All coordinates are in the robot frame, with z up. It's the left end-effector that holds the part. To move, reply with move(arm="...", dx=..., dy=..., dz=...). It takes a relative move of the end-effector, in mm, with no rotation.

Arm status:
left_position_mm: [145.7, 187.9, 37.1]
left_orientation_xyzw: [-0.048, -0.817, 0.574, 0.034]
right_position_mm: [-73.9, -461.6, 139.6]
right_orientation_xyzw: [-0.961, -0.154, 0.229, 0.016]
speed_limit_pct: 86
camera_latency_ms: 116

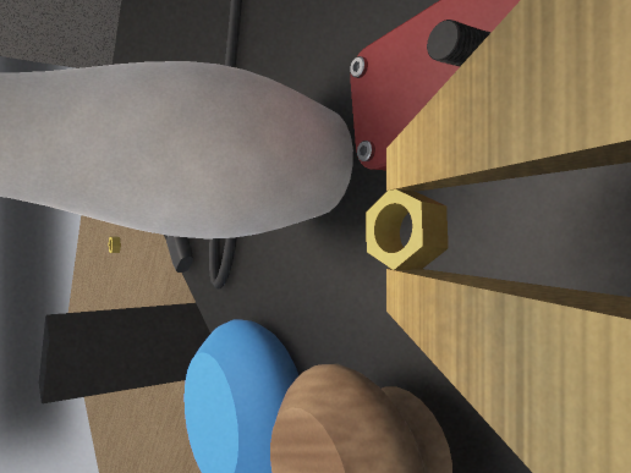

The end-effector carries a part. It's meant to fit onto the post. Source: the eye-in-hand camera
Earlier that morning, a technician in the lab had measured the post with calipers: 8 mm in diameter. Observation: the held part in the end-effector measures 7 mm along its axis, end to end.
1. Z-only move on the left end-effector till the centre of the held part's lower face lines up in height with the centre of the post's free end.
move(arm="left", dx=0.0, dy=0.0, dz=-9.5)
